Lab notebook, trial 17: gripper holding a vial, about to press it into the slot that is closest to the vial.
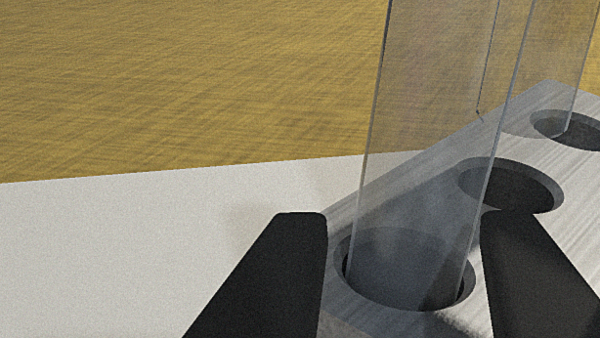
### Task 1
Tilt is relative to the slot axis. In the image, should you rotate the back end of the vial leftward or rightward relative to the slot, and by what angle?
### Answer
Rightward, 2°
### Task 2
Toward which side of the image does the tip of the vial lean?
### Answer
Right
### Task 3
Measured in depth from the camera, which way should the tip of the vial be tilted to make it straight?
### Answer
Away from the camera
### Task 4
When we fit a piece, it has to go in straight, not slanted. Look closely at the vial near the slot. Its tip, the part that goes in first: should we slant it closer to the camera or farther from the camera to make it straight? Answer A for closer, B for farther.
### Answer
B
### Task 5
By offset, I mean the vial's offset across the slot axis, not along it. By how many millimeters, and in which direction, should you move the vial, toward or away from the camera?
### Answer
5 mm toward the camera
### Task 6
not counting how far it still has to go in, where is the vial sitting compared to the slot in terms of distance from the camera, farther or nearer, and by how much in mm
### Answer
farther, 5 mm
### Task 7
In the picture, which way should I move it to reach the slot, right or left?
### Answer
right
